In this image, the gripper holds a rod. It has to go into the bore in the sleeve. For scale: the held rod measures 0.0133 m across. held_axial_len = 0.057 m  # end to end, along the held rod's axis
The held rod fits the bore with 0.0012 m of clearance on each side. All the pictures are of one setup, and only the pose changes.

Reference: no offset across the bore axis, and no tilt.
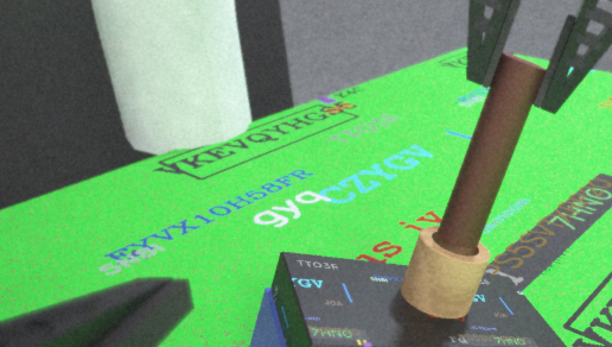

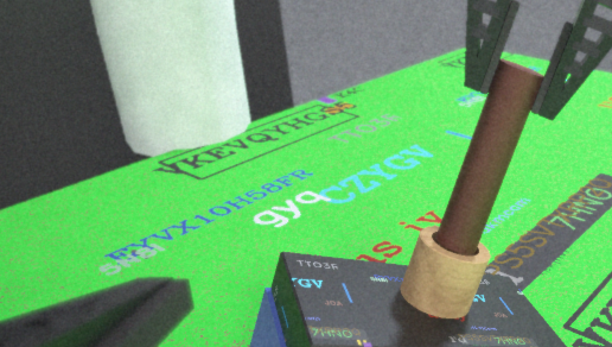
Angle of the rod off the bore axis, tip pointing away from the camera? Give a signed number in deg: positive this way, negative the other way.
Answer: 0
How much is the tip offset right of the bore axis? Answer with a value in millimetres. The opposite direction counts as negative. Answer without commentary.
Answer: 0
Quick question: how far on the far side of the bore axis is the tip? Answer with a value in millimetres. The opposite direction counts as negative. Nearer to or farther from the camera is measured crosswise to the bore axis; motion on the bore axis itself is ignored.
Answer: 0

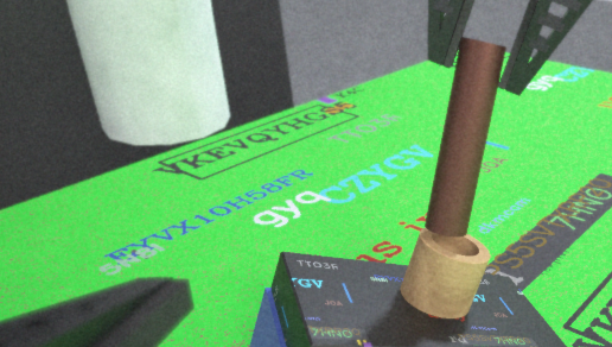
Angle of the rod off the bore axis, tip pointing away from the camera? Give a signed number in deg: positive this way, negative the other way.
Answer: -5
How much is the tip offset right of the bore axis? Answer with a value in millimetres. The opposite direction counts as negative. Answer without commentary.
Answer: -4
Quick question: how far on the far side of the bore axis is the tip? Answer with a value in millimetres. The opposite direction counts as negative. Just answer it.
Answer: 0
